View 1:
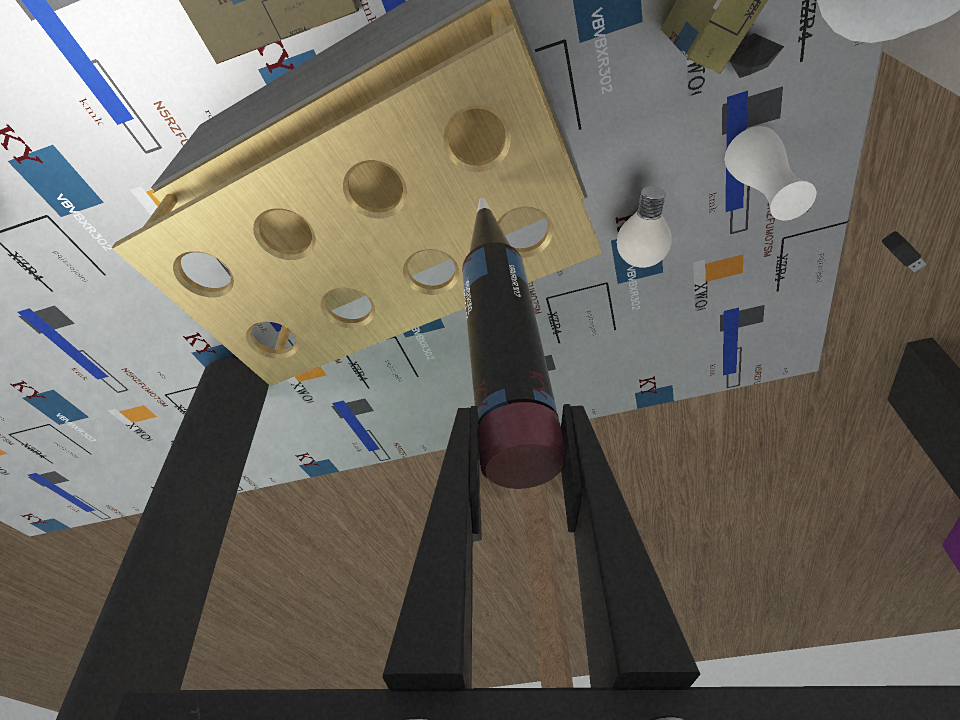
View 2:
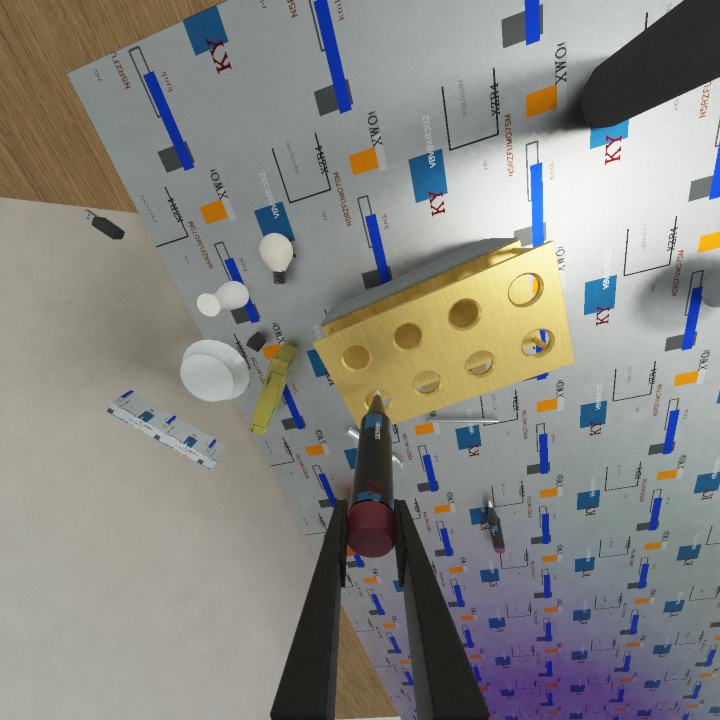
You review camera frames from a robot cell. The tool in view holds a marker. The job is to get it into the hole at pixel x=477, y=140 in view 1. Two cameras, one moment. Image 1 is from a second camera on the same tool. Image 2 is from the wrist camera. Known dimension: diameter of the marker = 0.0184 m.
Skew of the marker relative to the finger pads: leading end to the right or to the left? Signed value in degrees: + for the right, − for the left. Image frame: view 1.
-5
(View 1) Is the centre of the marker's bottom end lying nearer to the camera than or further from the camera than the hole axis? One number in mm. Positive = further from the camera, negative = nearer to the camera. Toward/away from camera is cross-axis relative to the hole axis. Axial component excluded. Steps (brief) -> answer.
View 1: leading end at [482, 200], hole at [477, 140]
View 2: leading end at [377, 390], hole at [377, 401]
Let g be the gap along the axis, d the offset away from view 1's camera, and s the offset to the right in view 1
s ≈ 0.2 mm
In view 1 it looks 19.5 mm out along the axis: 0.4 g + 0.92 d = 19.5
In view 2 it looks -8.0 mm out along the axis: 0.54 g - 0.84 d - 0.01 s = -8.0
Solving: g = 10.8 mm, d = 16.5 mm
Answer: 16.5
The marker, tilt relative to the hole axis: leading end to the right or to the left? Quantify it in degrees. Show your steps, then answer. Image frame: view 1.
Leading end at [482, 200]
50 mm back along its center line: [496, 289]
If it were straight, that would be at [488, 289]
The difference has a component of 7.6 px to the right
At about 3.52 px/mm, that's 7.6 / 3.52 = 2.2 mm
Its back end leans asin(2.2 / 50) = 3° that way, so its leading end points to the left
Answer: Left, 3°
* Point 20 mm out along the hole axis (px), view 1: [479, 167]
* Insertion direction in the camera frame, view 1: [-0.03, -0.71, 0.70]
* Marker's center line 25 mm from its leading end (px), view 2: [376, 410]
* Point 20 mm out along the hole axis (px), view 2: [378, 416]
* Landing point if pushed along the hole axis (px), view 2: [377, 383]
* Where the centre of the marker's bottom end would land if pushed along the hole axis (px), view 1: [480, 184]
